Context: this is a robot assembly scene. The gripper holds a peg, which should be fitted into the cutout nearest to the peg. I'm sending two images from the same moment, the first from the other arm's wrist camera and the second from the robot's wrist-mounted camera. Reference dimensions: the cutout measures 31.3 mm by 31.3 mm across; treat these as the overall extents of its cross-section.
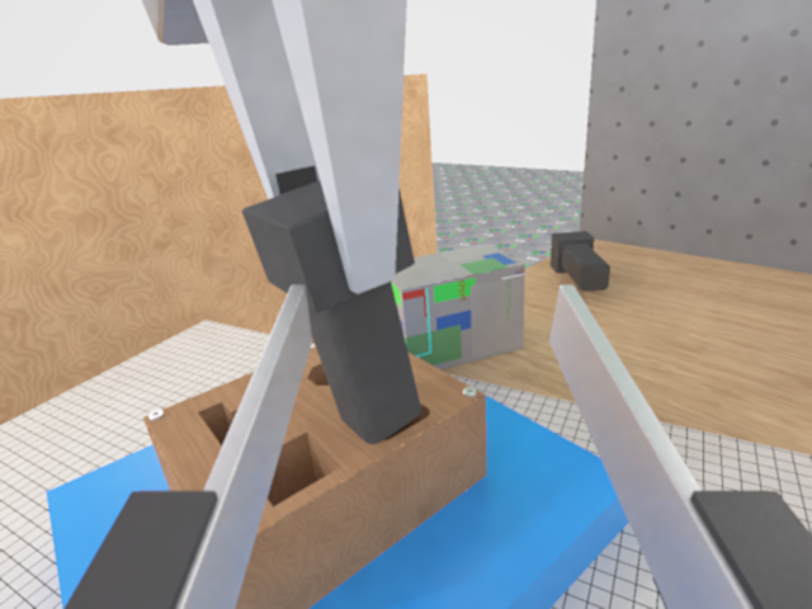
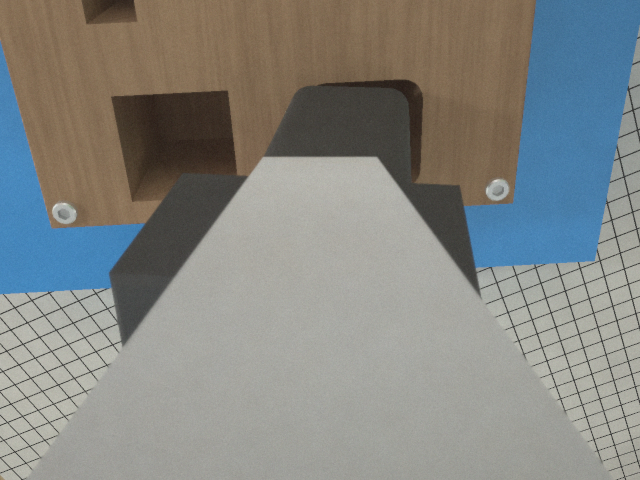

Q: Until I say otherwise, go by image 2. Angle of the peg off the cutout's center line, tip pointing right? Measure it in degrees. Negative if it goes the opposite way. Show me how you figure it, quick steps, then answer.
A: Tip at [348, 143]
10 mm back along its center line: [346, 157]
If it were straight, that would be at [351, 157]
The difference has a component of 5.6 px left
At about 3.94 px/mm, that's 5.6 / 3.94 = 1.4 mm
Its rear end leans asin(1.4 / 10) = 8° that way, so its tip points right
So: 8
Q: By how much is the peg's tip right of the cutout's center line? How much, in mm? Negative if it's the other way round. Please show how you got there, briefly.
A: Tip at [348, 143], cutout at [364, 138]
Gap along the axis ≈ 2.4 mm
Pushed straight in, it lands at [348, 140]
Its miss has a component of 16.0 px left
Scale that way ≈ 3.71 px/mm
Offset = 16.0 / 3.71 = 4.3 mm
So: -4.3
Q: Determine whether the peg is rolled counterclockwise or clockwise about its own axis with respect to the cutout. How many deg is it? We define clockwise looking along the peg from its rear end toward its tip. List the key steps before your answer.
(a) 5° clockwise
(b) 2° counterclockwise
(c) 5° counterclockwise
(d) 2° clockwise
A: Across its tip, its midline runs from [291, 141] to [406, 145]
Matched to the cutout, that would run from [292, 143] to [406, 143]
So it's rolled about 2° clockwise
So: d
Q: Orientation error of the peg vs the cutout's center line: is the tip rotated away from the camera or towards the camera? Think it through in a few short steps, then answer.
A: Tip at [348, 143]
10 mm back along its center line: [346, 157]
If it were straight, that would be at [351, 157]
The difference has a component of 1.4 px towards the camera
At about 3.66 px/mm, that's 1.4 / 3.66 = 0.4 mm
Its rear end leans asin(0.4 / 10) = 2° that way, so its tip points away from the camera
So: away
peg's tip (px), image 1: [380, 412]
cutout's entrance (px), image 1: [388, 412]
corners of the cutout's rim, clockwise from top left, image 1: [342, 412], [394, 385], [435, 412], [381, 444]
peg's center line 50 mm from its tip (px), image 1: [353, 322]
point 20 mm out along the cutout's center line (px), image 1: [384, 376]
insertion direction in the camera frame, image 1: [0.08, 0.91, 0.41]
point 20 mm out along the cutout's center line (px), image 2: [372, 167]
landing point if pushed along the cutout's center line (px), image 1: [381, 417]
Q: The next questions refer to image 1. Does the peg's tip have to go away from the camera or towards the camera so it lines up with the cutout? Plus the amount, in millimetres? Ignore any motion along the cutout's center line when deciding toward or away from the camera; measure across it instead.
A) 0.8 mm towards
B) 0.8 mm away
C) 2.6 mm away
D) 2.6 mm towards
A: C
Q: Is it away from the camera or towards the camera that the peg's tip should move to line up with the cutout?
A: away
